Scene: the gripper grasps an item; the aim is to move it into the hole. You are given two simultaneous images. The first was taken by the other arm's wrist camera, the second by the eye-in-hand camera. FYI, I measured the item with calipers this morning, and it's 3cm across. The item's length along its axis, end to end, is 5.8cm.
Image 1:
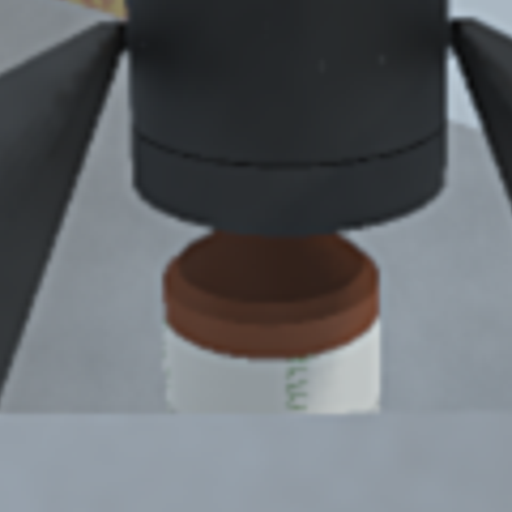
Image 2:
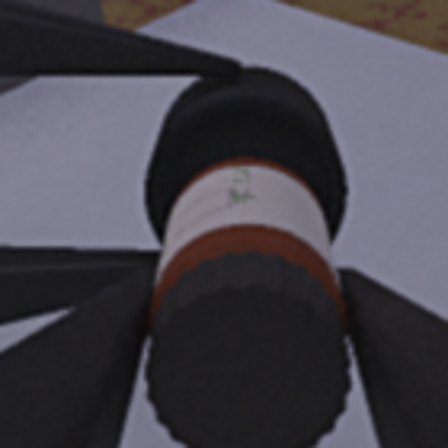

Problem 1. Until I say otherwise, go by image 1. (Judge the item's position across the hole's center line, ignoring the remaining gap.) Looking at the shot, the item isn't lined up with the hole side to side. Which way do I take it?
Right
